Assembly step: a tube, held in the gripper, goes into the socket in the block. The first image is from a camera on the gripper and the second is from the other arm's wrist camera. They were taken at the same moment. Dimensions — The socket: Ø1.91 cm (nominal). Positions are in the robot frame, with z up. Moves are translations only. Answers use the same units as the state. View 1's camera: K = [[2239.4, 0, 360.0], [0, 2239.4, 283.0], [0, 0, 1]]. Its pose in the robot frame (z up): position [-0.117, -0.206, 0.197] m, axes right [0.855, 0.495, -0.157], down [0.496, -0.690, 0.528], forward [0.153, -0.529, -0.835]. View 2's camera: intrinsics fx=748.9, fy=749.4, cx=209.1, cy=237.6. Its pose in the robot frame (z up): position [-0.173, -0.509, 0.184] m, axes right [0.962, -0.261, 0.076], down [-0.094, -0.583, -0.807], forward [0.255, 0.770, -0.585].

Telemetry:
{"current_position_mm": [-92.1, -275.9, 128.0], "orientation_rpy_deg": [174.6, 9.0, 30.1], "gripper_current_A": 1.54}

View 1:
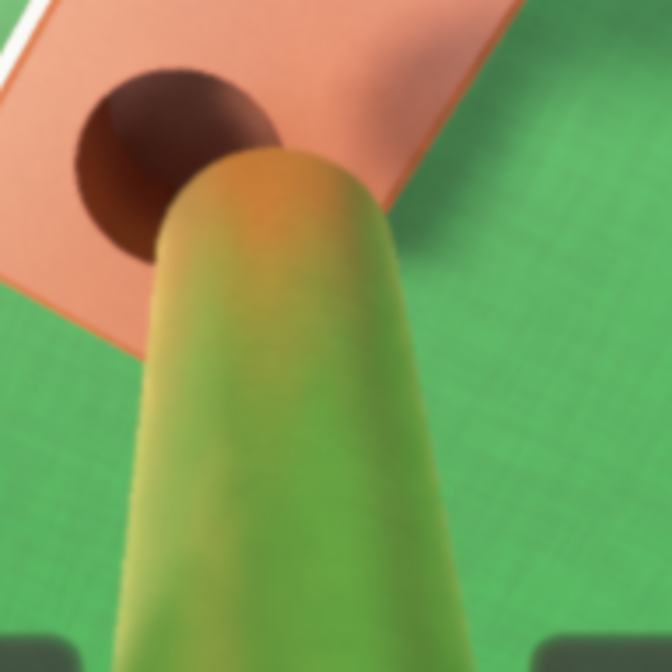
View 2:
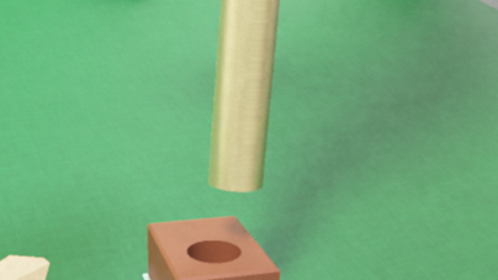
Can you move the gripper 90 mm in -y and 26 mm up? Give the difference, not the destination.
[0.0, -90.0, 26.0]
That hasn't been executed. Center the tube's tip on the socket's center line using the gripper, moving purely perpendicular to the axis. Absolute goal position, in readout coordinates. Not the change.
[-100.9, -281.2, 129.2]
